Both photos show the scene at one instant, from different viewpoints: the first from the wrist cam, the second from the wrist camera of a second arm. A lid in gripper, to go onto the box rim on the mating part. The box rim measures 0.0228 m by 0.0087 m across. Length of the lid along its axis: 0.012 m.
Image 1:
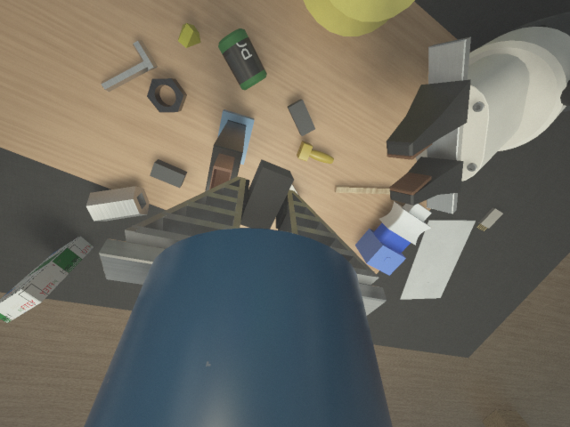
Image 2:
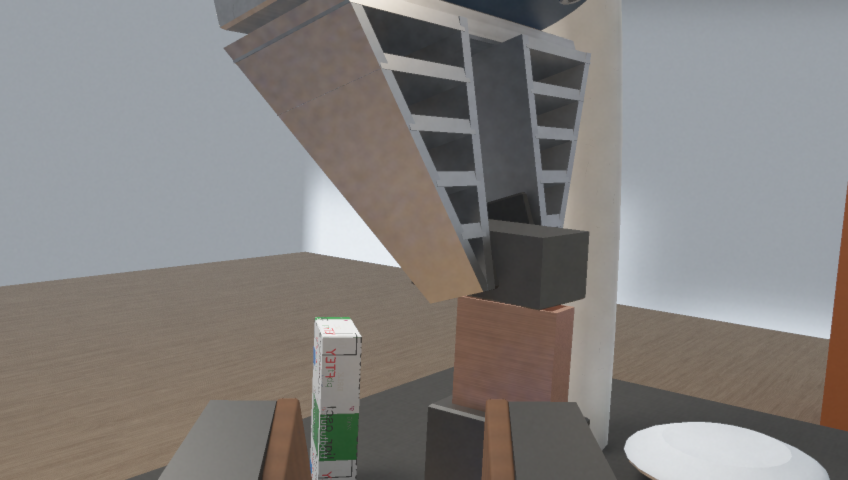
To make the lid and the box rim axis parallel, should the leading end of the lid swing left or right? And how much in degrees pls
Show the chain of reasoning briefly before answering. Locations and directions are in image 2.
Leading end at (496, 291)
10 mm back along its center line: (498, 237)
If it were straight, that would be at (499, 237)
The difference has a component of 0.9 px left
At about 5.57 px/mm, that's 0.9 / 5.57 = 0.2 mm
Its rear end leans asin(0.2 / 10) = 1° that way, so its leading end points right
Answer: 1° left
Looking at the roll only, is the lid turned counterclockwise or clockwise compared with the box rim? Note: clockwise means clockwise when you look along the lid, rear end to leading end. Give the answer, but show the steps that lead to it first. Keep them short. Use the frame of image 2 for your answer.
Across its leading end, its midline runs from (436, 280) to (563, 304)
Matched to the box rim, that would run from (430, 281) to (568, 303)
So it's rolled about 8° clockwise
Answer: Clockwise
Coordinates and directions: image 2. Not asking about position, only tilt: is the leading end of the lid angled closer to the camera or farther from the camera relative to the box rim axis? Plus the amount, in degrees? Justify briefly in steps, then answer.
If it were straight, the lid would be seen about 80° from end-on
It's seen about 79° from end-on
Its rear end leans 80 - 79 = 1° closer to the camera, so its leading end points farther from the camera
Answer: 1° farther
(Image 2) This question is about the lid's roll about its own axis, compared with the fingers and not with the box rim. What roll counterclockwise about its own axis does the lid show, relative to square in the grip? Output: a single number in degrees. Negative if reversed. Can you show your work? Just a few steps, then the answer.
Across its leading end, its midline runs from (436, 280) to (563, 304)
Square in the fingers, that would run from (431, 281) to (568, 303)
So it's rolled about 7° clockwise
Answer: -7
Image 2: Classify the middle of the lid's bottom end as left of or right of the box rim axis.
Left
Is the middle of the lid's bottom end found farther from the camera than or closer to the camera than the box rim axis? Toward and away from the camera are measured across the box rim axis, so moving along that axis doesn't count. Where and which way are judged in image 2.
Closer
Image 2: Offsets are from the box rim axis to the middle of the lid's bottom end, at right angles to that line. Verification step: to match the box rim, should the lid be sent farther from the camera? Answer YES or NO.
YES
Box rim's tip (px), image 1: (218, 189)
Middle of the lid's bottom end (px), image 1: (263, 191)
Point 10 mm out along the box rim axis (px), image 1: (215, 198)
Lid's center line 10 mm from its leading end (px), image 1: (265, 200)
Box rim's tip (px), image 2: (515, 301)
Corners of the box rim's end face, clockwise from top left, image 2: (457, 296), (478, 290), (574, 306), (556, 313)
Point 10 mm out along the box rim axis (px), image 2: (518, 254)
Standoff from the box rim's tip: 5.7 mm
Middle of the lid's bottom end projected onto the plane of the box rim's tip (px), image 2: (494, 322)
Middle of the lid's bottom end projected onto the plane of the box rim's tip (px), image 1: (263, 187)
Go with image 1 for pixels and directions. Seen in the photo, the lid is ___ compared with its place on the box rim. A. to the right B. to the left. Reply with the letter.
A
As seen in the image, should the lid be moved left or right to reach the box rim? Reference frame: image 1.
Left
